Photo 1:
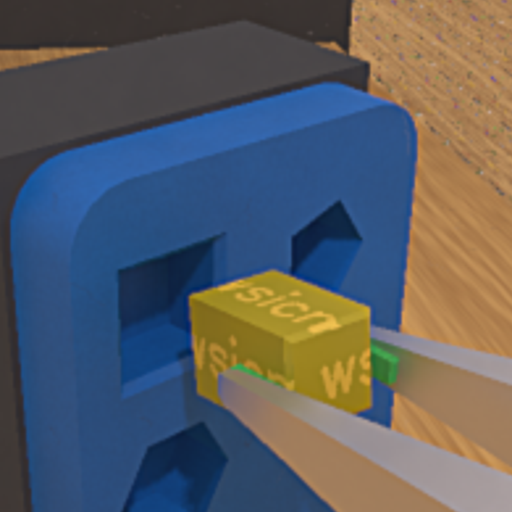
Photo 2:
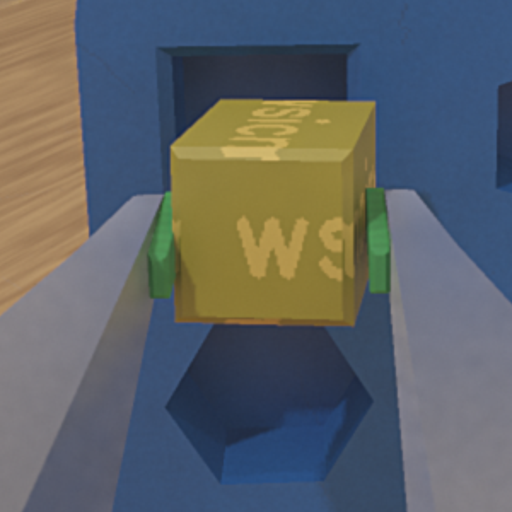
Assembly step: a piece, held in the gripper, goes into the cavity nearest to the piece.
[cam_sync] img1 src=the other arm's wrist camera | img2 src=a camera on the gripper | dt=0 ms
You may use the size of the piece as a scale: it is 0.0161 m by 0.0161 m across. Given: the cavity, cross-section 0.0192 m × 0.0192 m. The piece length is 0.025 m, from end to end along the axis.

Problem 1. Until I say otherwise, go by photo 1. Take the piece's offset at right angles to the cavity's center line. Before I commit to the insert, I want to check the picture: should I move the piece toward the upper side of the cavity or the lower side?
Move it toward the lower side in the picture.

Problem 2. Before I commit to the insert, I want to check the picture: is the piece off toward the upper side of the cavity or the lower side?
It's off toward the upper side in the picture.

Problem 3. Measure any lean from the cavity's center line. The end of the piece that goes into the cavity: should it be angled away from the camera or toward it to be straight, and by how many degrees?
Toward the camera, 10°

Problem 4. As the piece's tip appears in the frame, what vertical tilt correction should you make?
Tip tilted up

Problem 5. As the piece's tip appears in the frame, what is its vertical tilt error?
Tip tilted down

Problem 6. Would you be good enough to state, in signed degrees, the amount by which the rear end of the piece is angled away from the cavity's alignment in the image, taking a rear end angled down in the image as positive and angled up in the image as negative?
-2°

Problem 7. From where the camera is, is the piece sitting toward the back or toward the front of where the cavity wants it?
back

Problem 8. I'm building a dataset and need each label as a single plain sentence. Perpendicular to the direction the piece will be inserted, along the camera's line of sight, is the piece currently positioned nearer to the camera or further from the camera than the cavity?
It is positioned further from the camera.

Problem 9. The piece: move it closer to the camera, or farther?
Closer
